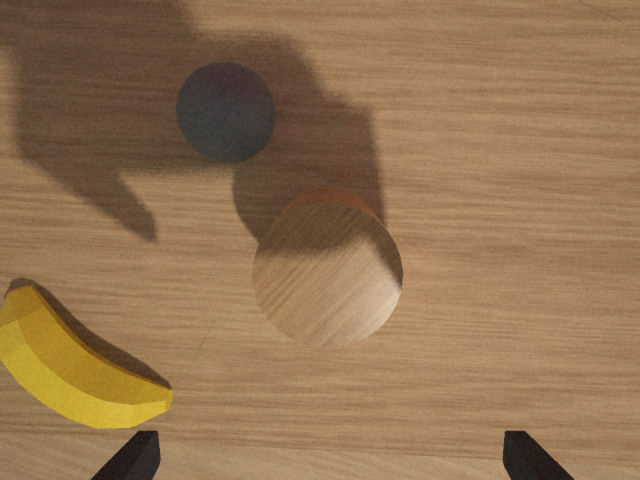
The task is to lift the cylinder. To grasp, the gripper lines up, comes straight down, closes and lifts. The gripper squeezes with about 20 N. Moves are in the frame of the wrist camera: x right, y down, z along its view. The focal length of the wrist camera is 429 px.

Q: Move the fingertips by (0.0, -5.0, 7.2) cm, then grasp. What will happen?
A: It's held firmly, and lifts cleanly.
